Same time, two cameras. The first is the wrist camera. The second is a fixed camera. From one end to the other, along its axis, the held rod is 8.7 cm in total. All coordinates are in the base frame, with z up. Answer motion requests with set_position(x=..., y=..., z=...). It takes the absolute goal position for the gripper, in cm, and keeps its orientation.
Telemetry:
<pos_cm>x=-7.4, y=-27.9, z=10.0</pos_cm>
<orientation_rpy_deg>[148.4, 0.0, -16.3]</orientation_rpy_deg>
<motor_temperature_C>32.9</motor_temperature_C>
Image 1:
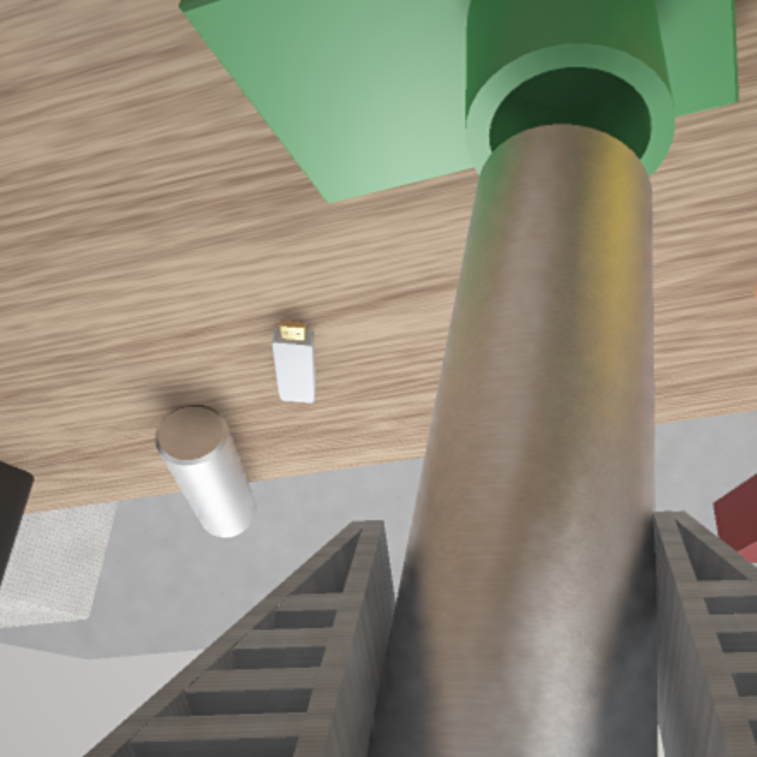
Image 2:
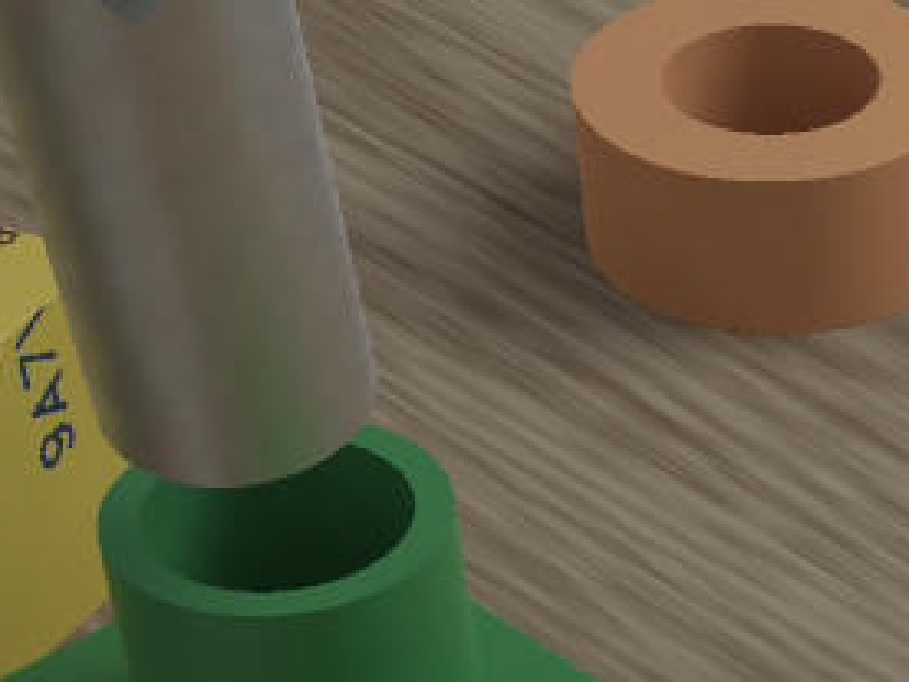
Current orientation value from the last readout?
[148.4, 0.0, -16.3]
